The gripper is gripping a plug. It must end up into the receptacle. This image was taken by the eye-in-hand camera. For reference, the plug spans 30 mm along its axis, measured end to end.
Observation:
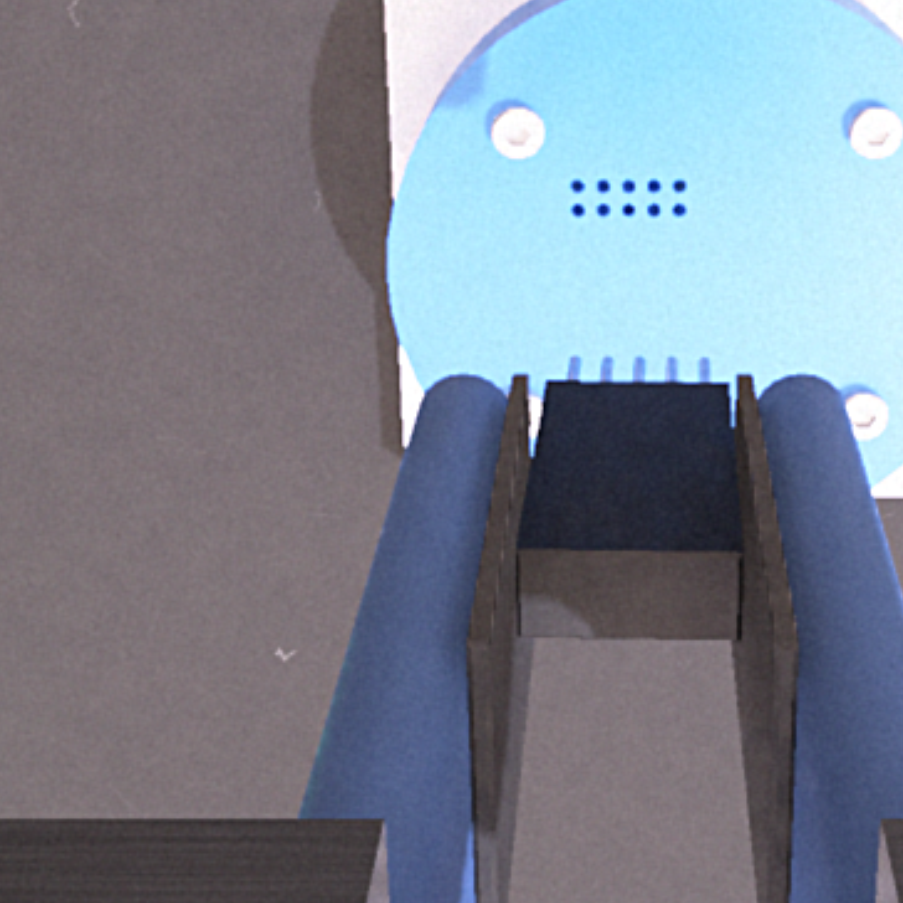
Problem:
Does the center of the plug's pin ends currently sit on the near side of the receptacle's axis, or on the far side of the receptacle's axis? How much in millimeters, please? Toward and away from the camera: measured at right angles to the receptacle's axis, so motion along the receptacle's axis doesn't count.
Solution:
far side, 3.1 mm
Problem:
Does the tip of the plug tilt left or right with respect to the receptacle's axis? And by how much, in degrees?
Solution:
right, 1.5°
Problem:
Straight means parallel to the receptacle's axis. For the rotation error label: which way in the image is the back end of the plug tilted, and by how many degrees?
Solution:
Left, 1.5°
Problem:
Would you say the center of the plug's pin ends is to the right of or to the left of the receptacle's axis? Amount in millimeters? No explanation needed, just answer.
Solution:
right, 1.0 mm
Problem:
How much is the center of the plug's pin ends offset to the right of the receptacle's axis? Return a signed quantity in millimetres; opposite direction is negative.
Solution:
1.0
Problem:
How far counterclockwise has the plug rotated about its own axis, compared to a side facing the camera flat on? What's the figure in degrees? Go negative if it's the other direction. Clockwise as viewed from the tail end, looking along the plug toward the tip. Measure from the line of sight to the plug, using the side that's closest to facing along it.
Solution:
2.5
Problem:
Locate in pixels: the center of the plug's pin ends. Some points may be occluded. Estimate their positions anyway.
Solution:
[639, 376]
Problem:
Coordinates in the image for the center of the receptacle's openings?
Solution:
[628, 198]
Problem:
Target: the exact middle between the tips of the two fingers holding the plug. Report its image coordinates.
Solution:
[632, 507]
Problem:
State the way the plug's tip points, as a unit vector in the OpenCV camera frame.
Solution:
[0.03, -0.27, 0.96]
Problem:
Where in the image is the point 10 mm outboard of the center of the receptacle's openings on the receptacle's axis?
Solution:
[628, 234]
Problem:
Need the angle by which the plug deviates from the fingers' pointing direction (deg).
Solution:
1.5°
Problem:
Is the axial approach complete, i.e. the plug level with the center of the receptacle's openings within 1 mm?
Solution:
no
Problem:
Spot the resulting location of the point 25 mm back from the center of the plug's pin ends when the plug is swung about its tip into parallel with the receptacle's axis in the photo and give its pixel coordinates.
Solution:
[641, 553]
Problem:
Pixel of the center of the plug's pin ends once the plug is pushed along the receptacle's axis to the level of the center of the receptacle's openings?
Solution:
[638, 227]
